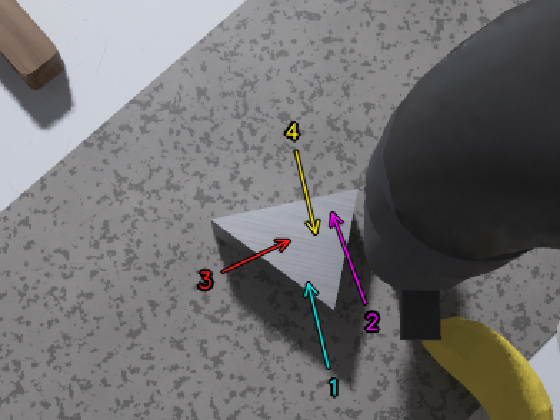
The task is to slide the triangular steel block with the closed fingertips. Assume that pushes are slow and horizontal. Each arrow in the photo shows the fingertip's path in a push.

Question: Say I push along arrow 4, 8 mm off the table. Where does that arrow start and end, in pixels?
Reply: From [296, 151] to [315, 232]

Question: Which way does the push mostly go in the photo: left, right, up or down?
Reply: down

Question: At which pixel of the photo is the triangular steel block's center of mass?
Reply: [298, 245]

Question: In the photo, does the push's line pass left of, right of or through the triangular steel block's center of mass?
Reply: Right of it

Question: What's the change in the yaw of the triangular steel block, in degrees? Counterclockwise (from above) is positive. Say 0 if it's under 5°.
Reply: -21
